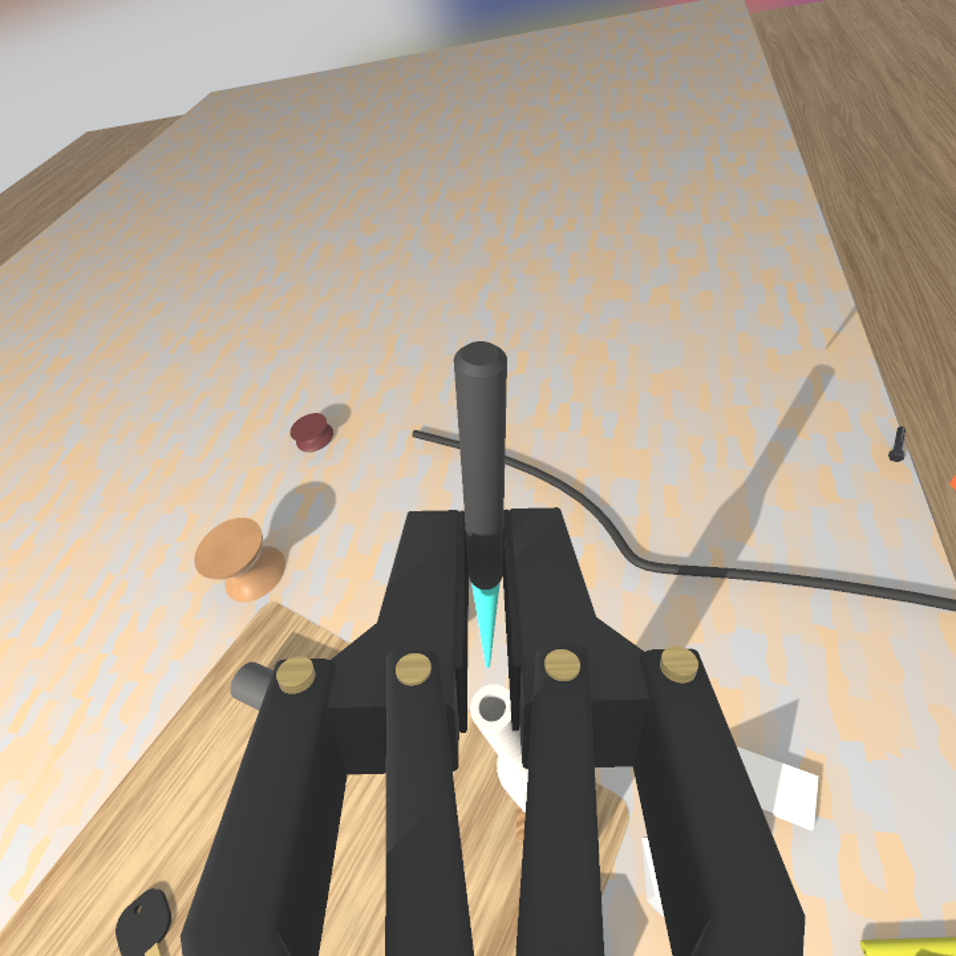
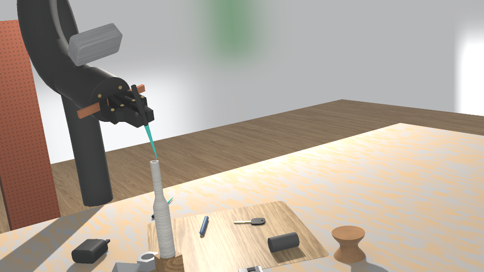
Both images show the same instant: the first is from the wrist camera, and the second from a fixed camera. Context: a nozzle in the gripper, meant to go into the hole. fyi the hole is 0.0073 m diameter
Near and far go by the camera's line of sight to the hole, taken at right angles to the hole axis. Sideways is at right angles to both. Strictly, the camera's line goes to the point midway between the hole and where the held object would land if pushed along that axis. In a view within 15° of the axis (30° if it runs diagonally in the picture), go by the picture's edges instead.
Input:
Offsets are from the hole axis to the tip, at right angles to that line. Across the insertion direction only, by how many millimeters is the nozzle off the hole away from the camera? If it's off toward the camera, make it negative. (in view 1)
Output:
+7.7 mm
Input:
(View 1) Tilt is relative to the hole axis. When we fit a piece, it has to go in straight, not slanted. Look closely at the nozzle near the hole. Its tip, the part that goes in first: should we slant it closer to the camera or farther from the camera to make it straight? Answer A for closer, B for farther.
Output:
A
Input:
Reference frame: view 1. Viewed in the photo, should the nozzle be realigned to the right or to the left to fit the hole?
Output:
Left
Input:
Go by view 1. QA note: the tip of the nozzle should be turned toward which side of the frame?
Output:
Right
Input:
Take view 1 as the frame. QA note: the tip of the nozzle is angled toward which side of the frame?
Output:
Left
